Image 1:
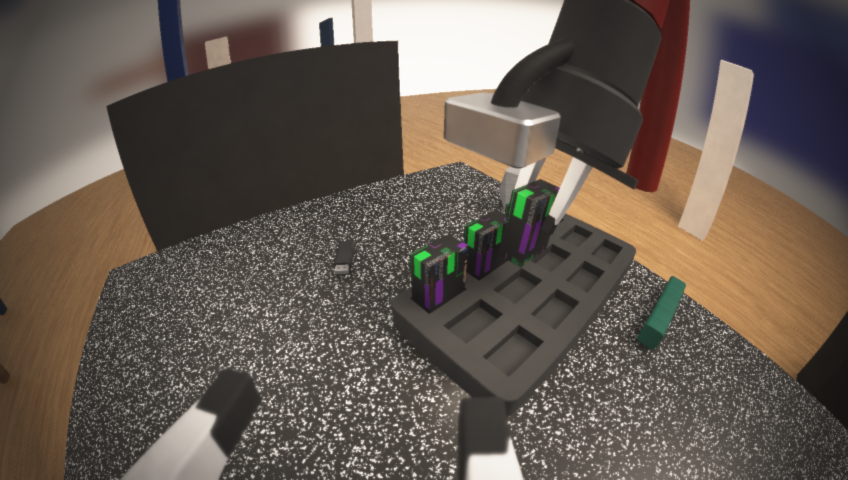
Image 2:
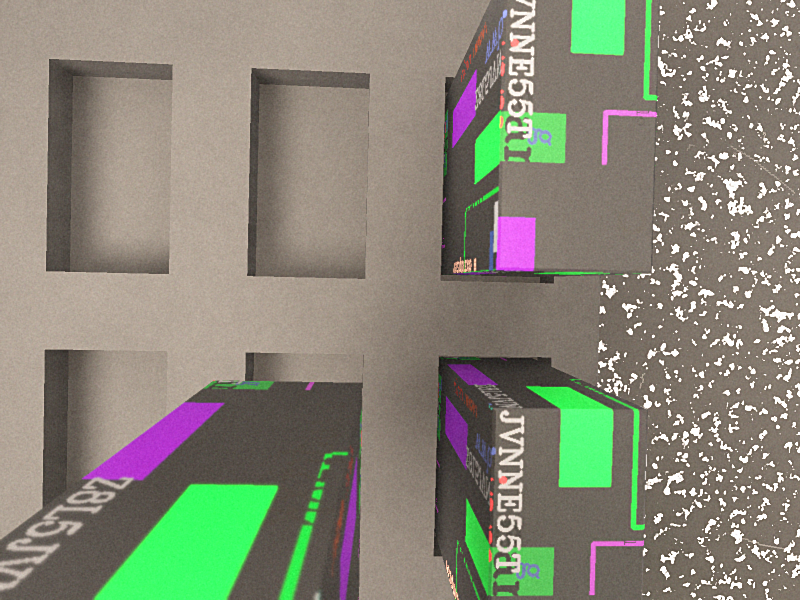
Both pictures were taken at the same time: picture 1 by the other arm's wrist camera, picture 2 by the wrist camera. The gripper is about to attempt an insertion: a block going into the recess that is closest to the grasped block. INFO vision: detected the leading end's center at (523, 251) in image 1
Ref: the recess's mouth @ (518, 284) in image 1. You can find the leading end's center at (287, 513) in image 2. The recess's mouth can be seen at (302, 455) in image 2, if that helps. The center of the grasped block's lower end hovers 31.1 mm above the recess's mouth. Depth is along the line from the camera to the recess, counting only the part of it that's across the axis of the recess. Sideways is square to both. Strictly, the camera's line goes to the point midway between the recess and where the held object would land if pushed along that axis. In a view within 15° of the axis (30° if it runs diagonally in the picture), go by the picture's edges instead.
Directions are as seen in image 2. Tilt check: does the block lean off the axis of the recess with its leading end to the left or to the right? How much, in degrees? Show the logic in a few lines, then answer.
Leading end at (287, 513)
10 mm back along its center line: (272, 553)
If it were straight, that would be at (276, 548)
The difference has a component of 2.8 px to the left
At about 9.03 px/mm, that's 2.8 / 9.03 = 0.3 mm
Its tail end leans asin(0.3 / 10) = 2° that way, so its leading end points to the right
So: Right, 2 degrees
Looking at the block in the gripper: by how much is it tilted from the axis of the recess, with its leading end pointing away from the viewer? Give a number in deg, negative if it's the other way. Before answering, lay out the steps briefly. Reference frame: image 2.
If it were straight, the block would be seen about 22° from end-on
It's seen about 26° from end-on
Its tail end leans 26 - 22 = 4° away from the viewer, so its leading end points toward the viewer
So: -4
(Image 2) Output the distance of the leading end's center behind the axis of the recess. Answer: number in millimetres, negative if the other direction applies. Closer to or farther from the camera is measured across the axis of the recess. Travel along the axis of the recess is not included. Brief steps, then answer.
Image 2: leading end at (287, 513), recess at (302, 455)
Image 1: leading end at (523, 251), recess at (518, 284)
Let g be the gap along the axis, d the offset away from image 2's camera, and s the offset to the right in image 2
s ≈ 0.5 mm
In image 2 it looks 7.3 mm out along the axis: 0.29 g + 0.96 d - 0.01 s = 7.3
In image 1 it looks 23.0 mm out along the axis: 0.76 g + 0.46 d + 0.46 s = 23.0
Solving: g = 31.0 mm, d = -1.8 mm
So: -1.8
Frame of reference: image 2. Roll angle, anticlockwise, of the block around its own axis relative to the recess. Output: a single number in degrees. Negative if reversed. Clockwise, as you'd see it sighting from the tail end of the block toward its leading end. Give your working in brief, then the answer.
Across its leading end, its midline runs from (214, 512) to (360, 514)
Matched to the recess, that would run from (214, 512) to (360, 515)
So it's rolled about 0°
So: 0
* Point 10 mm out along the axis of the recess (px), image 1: (520, 274)
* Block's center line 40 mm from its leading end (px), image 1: (536, 200)
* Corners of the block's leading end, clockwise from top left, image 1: (498, 254), (525, 237), (546, 249), (520, 268)
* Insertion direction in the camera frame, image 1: [0.02, 0.83, 0.56]
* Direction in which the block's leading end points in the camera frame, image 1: [-0.06, 0.83, 0.56]
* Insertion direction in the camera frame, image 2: [-0.06, -0.02, 1.00]
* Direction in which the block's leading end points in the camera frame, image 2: [-0.01, -0.07, 1.00]
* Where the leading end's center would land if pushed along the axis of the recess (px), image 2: (308, 446)
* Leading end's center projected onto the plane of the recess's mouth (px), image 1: (516, 285)
